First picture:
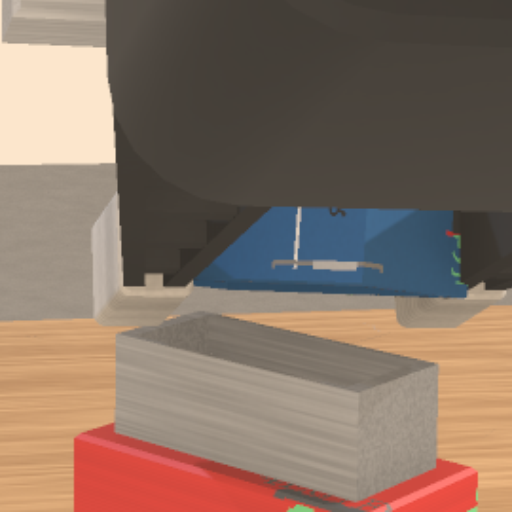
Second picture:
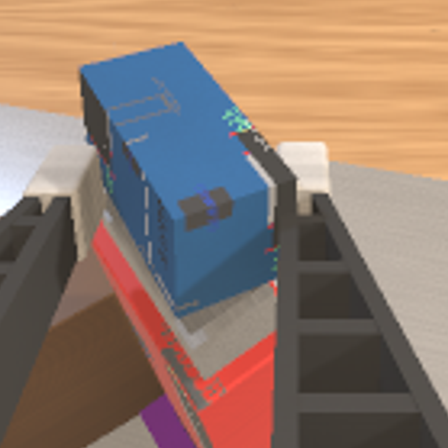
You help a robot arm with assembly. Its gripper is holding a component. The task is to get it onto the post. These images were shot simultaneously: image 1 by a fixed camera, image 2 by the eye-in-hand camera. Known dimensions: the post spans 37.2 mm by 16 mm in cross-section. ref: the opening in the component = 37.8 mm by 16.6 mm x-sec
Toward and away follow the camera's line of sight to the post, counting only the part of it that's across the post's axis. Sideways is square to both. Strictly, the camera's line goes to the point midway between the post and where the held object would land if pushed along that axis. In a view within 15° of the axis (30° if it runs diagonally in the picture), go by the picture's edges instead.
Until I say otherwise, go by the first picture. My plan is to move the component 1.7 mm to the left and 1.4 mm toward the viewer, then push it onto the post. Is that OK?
Not yet. Swing the component's top 3° to the left and 16° toward the viewer, pivoting on its leading end. Roll it 6° anticlockwise, as seen from its top. Then make that move, and guide it straight on.
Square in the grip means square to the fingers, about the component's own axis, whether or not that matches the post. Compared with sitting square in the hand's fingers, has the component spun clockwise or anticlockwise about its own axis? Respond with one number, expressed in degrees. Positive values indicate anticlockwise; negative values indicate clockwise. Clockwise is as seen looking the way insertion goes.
+30
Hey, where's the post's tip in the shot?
[273, 348]
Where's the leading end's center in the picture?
[288, 287]
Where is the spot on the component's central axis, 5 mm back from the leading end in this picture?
[291, 246]
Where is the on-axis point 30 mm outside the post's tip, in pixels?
[277, 101]
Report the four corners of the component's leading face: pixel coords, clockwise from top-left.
[121, 277], [361, 285], [467, 299], [226, 289]
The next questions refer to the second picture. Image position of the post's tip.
[176, 239]
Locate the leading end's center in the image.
[181, 212]
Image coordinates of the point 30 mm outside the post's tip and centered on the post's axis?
[139, 133]
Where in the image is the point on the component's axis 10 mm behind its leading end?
[179, 166]
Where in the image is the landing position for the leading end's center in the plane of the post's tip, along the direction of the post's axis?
[188, 234]
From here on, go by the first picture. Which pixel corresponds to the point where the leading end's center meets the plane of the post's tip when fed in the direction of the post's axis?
[287, 345]
